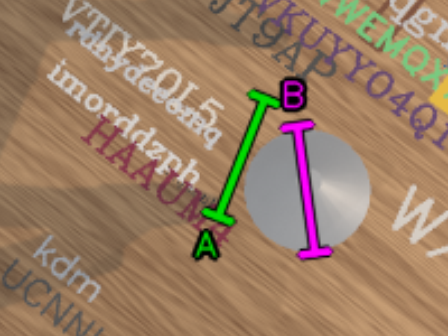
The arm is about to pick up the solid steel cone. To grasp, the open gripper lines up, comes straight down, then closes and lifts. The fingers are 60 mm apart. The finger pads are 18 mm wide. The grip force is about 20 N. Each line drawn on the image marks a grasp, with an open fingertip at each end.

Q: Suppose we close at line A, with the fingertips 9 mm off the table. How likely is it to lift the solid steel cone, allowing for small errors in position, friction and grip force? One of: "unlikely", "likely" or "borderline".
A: unlikely
